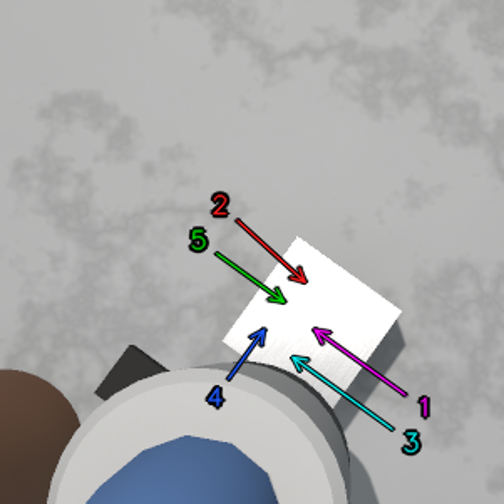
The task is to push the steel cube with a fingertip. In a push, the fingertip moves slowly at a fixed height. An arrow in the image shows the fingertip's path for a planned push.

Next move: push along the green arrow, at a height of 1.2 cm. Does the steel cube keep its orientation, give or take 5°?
Yes.
